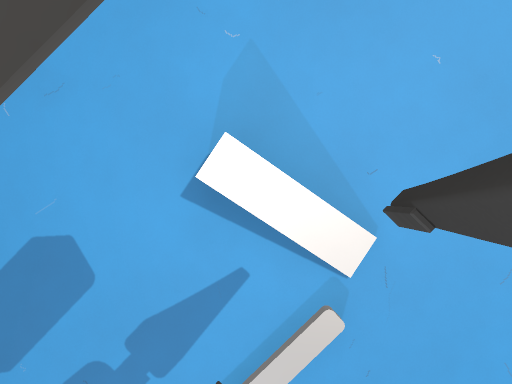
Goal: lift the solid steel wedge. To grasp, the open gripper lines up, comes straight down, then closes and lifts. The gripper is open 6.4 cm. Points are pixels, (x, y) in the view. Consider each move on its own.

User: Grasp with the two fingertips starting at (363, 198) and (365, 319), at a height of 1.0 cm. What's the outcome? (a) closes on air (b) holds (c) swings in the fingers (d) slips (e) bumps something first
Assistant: a

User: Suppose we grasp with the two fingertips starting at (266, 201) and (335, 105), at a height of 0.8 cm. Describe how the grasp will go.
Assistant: A finger hits the solid steel wedge on the way in.

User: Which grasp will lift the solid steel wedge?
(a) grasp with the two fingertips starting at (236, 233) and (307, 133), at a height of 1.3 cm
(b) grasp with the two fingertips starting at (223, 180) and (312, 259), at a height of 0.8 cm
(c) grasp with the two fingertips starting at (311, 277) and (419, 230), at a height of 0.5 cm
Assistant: (a)
